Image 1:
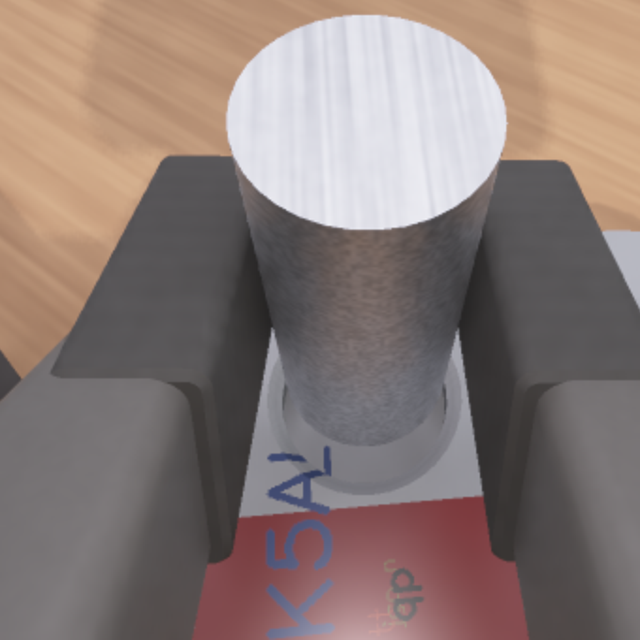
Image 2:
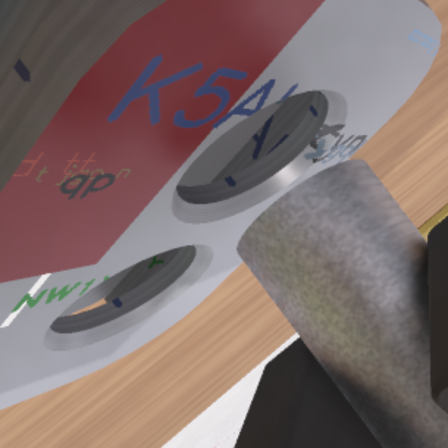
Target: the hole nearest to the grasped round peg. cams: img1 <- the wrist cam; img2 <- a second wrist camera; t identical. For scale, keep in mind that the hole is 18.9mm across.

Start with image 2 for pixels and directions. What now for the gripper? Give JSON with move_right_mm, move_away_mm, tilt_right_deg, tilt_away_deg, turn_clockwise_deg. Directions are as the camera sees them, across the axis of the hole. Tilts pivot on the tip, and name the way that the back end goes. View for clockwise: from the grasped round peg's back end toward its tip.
{"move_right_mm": -0.3, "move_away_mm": -0.6, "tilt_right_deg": 0, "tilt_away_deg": 0, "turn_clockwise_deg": 0}
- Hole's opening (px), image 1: (365, 392)
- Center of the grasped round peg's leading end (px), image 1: (365, 365)
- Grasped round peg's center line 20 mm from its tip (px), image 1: (366, 276)
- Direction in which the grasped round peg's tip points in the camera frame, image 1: [-0.04, 0.57, 0.82]
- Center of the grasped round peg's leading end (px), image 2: (304, 209)
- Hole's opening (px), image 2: (265, 161)
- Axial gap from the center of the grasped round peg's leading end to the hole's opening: 7 mm
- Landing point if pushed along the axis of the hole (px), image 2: (268, 161)
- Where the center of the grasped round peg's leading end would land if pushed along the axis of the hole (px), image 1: (365, 387)

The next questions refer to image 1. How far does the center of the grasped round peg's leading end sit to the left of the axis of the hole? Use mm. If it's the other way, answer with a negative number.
0
